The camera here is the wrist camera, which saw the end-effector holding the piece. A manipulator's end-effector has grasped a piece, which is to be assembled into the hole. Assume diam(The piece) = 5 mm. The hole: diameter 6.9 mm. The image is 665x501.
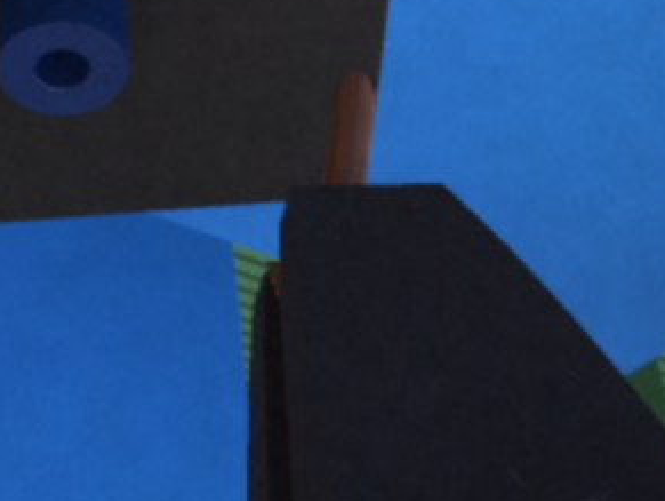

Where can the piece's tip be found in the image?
(357, 80)
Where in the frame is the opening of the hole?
(62, 70)
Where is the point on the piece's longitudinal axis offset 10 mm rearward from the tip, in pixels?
(350, 139)
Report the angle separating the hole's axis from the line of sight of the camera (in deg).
46
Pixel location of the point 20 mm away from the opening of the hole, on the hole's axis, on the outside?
(63, 199)
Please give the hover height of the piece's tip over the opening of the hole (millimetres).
2.7
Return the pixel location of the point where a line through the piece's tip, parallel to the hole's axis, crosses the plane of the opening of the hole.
(352, 64)
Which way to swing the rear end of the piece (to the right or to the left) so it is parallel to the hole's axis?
right
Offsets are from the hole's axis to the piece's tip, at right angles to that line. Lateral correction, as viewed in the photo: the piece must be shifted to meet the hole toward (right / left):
Left
